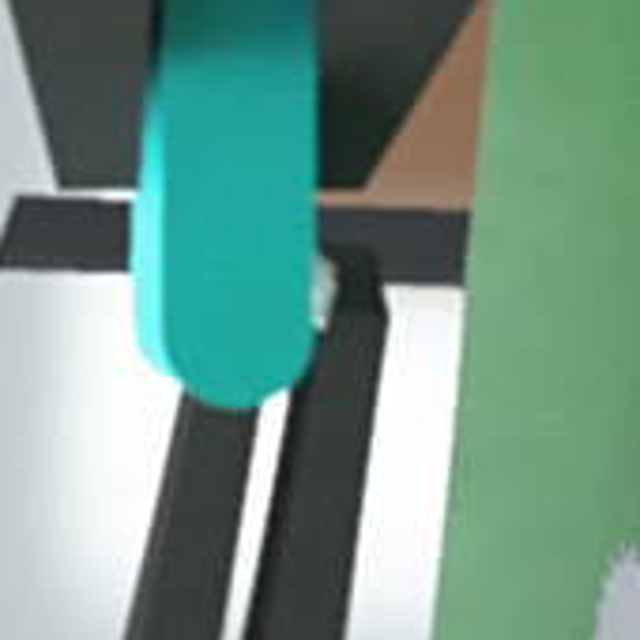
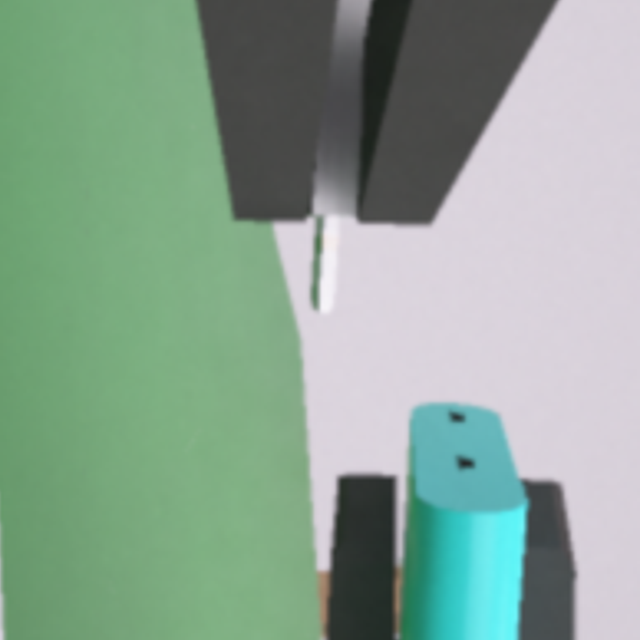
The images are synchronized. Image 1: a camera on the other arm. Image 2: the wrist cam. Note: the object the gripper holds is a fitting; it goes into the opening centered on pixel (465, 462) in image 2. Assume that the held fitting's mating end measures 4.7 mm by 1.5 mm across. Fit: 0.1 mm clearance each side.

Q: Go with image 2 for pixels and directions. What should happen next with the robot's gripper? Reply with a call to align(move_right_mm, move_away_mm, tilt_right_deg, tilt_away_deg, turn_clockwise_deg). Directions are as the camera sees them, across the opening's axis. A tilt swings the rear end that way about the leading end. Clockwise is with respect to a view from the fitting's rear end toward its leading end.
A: align(14.6, 8.7, 0, -11, 13)
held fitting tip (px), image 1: [324, 306]
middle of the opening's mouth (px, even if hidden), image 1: [189, 208]
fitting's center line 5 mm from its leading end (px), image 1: [315, 297]
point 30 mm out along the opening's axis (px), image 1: [164, 225]
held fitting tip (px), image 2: [321, 311]
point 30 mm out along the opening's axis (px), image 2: [485, 163]
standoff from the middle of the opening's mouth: 16.1 mm
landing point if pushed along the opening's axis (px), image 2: [313, 477]
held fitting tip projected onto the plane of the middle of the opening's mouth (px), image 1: [356, 306]

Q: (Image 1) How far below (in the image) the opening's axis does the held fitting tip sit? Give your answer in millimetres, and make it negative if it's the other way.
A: +8.7

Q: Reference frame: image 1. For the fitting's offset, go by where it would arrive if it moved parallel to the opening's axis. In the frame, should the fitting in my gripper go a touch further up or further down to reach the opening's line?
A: up
